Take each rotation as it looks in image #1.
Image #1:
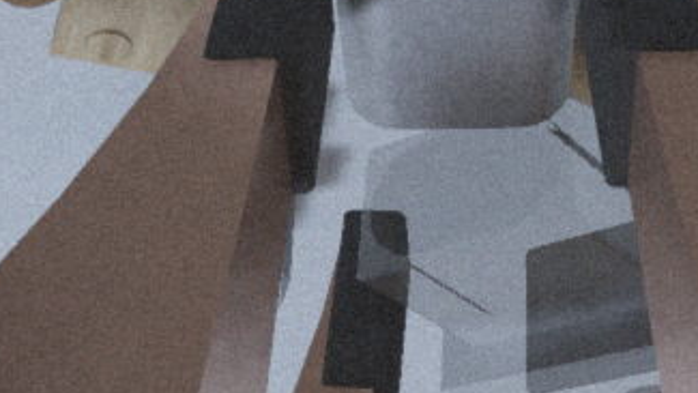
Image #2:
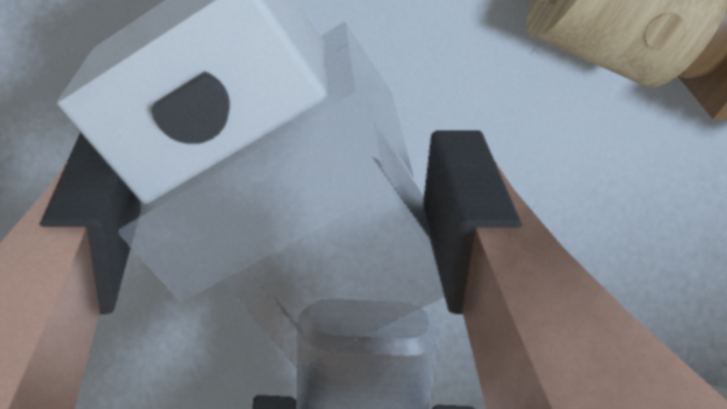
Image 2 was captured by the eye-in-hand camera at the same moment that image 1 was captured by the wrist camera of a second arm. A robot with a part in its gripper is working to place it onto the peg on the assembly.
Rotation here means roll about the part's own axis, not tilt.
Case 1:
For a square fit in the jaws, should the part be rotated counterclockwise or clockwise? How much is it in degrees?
clockwise, 1.5°
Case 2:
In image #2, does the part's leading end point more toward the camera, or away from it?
away
